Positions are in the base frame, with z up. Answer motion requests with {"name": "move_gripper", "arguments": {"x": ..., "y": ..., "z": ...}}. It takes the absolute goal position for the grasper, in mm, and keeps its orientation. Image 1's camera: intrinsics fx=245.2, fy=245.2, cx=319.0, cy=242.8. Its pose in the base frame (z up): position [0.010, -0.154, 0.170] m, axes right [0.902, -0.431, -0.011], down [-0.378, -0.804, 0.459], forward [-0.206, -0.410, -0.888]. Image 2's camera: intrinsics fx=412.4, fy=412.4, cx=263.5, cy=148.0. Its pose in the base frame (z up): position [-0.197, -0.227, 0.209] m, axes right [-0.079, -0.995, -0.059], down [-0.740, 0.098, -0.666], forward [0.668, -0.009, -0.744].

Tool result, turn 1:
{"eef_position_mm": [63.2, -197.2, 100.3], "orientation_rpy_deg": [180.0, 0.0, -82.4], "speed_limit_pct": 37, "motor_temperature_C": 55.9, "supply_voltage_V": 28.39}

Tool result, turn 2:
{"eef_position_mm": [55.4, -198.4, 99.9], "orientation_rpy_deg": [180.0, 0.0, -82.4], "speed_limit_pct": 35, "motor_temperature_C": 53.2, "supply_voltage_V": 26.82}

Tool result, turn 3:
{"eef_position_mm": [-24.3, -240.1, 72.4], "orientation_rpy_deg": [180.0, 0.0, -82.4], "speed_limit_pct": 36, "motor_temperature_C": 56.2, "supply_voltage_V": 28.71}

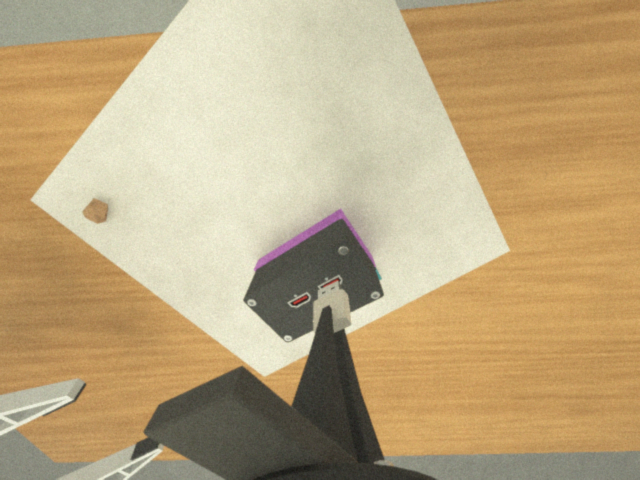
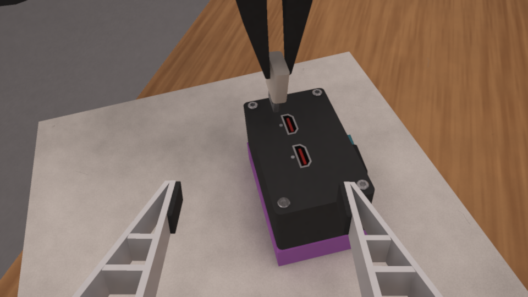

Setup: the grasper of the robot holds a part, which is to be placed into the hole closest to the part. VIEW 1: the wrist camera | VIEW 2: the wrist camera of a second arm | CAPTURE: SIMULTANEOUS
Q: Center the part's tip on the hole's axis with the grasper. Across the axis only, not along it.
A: {"name": "move_gripper", "arguments": {"x": -26.7, "y": -248.3, "z": 72.4}}
